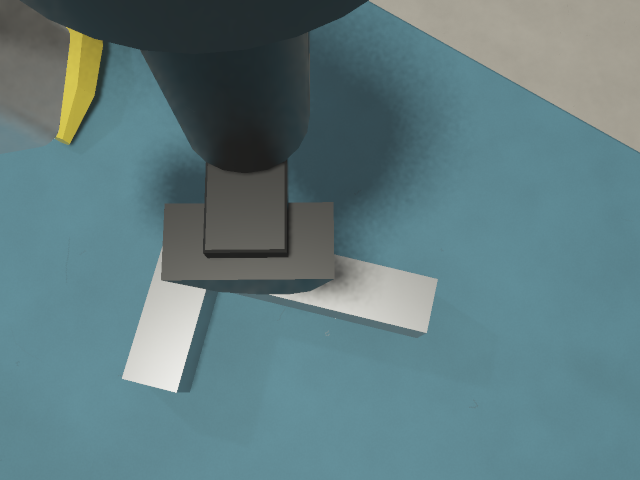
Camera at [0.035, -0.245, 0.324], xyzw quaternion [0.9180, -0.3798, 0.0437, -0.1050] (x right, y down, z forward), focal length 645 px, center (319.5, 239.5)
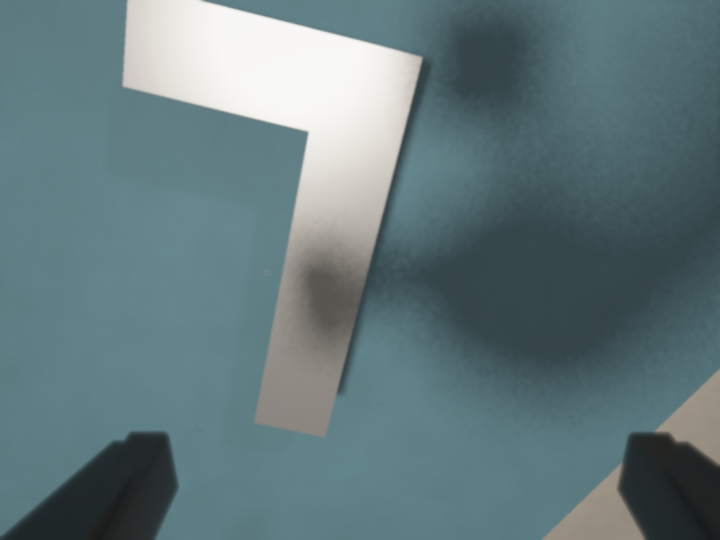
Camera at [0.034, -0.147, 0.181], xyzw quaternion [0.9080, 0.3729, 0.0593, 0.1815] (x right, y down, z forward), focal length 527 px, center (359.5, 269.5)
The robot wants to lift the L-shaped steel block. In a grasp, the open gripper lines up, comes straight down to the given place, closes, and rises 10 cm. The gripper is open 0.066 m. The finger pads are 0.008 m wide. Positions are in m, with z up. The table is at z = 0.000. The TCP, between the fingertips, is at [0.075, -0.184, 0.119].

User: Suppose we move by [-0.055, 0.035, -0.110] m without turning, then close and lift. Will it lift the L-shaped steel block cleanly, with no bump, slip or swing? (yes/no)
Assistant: no
